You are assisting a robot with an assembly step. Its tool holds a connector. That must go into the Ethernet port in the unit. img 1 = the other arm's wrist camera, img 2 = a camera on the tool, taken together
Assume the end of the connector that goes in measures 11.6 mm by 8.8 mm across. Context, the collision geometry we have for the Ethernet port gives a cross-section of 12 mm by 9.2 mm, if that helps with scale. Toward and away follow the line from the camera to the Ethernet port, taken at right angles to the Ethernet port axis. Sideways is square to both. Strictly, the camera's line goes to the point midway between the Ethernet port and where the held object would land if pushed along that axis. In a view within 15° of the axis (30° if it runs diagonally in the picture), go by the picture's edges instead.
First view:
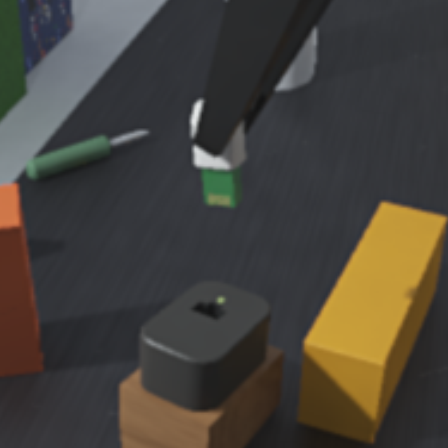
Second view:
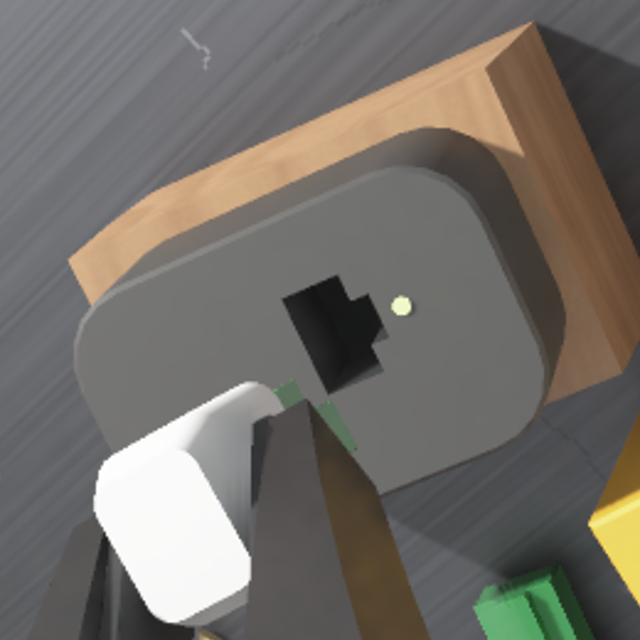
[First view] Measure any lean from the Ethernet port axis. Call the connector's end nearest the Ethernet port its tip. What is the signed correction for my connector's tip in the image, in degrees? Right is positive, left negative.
-7.7°
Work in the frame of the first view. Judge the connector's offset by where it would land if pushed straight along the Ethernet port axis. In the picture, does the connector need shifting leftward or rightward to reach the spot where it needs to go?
It needs shifting leftward.
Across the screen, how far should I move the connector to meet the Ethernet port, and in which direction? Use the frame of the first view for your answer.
2.6 mm to the left
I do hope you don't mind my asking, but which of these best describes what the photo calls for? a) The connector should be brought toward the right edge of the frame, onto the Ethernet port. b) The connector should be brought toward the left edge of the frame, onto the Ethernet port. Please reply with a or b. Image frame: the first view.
b
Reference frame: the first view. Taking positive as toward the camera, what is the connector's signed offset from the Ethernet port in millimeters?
-3.4 mm
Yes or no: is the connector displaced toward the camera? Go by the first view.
No
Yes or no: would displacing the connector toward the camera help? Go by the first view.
Yes
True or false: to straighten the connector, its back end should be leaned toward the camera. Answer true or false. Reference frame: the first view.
true
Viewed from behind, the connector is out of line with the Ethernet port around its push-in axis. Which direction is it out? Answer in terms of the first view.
Counterclockwise
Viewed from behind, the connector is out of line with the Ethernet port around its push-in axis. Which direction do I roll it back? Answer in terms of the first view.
Clockwise
